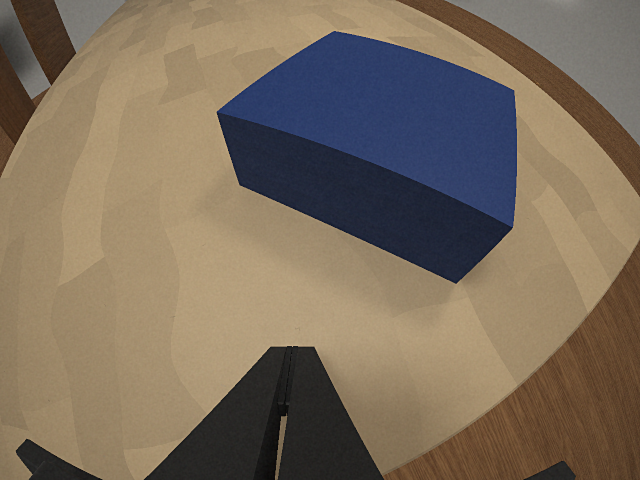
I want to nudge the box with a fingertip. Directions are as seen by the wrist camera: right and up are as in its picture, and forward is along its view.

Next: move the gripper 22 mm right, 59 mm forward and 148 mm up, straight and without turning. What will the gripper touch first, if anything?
The box

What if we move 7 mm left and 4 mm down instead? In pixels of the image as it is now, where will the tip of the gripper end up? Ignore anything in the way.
[276, 360]
